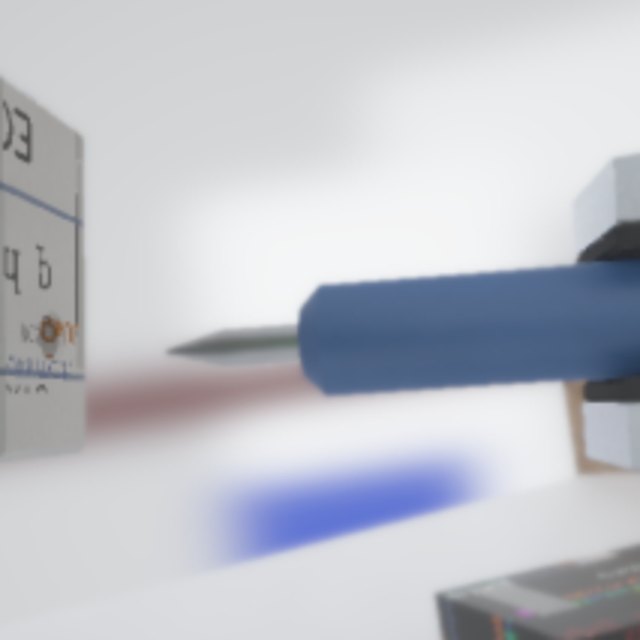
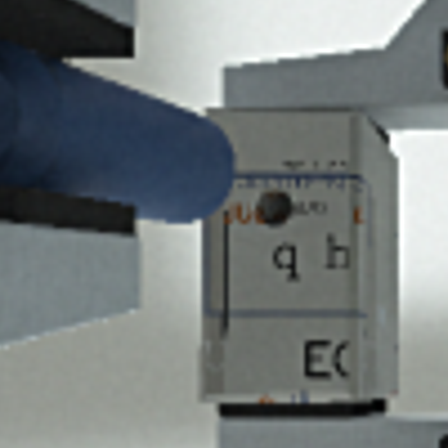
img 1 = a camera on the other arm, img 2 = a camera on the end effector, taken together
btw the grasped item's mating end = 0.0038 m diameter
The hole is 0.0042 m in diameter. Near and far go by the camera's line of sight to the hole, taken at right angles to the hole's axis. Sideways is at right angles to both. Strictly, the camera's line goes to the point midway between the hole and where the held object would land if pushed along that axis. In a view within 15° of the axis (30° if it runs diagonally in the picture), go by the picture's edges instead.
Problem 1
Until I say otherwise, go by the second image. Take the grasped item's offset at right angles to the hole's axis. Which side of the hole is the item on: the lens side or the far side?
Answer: the far side
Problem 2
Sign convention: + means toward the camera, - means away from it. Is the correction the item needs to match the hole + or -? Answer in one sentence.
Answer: The correction is +.
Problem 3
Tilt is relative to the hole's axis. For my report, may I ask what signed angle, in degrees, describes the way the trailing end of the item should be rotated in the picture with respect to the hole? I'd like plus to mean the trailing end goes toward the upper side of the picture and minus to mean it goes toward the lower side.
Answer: +5°
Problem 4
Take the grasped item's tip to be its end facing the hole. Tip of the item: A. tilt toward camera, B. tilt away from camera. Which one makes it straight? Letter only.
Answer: B
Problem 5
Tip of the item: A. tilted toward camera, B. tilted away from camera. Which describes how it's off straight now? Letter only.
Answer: A
